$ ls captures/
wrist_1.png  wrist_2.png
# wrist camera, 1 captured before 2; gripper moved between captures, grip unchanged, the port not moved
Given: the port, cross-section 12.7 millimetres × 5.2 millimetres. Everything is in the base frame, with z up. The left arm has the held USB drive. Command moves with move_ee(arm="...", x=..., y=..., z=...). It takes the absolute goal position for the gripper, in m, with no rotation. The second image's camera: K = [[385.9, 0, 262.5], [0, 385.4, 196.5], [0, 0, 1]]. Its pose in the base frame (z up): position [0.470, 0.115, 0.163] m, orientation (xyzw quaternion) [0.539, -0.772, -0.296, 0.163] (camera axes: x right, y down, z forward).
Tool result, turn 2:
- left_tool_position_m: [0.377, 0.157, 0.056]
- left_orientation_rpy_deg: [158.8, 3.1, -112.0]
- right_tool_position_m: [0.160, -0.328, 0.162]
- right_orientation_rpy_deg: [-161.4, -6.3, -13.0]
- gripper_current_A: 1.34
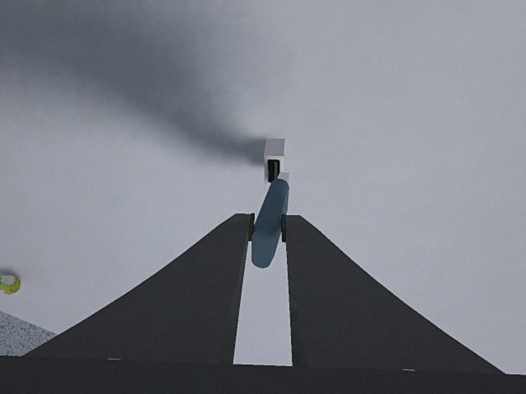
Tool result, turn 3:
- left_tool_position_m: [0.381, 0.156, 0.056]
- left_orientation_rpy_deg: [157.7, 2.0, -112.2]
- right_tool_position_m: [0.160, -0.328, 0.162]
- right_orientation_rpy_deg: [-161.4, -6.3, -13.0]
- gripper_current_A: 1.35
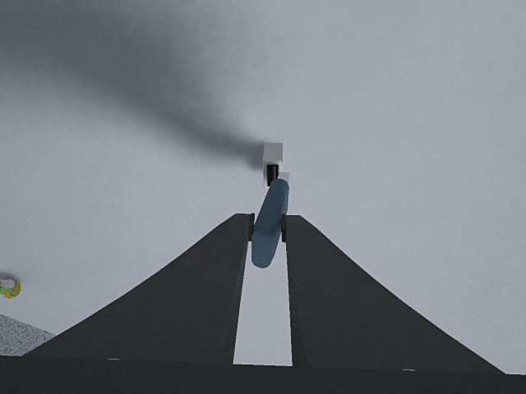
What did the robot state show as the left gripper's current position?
[0.381, 0.156, 0.056]
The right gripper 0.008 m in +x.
move_ee(arm="right", x=0.168, y=-0.328, z=0.162)
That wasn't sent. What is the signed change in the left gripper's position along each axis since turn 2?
[0.004, -0.001, 0.000]
